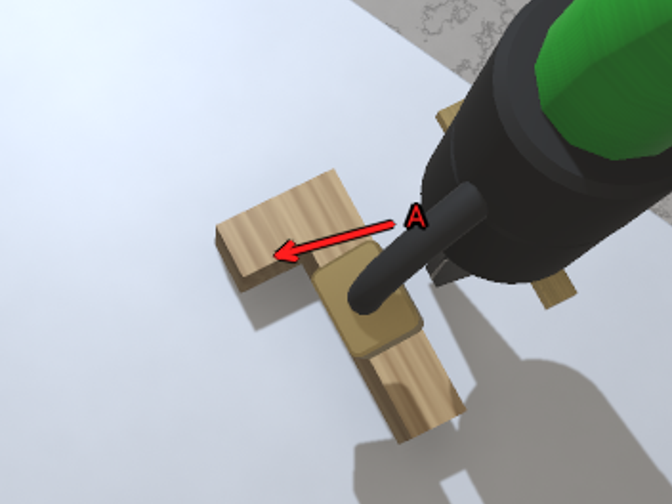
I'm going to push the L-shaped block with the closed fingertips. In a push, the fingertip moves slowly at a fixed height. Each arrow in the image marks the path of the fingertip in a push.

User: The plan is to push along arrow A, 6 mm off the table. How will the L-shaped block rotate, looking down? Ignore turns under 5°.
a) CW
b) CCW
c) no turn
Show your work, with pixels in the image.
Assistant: The push goes from [391, 224] to [278, 255].
In the image, it goes mostly left.
The center of mass is at [344, 294]. Projected to the push's height, it's at [341, 299].
The push's line passes above the center of mass.
Pushing left, above the center of mass, turns it counterclockwise.
Answer: b
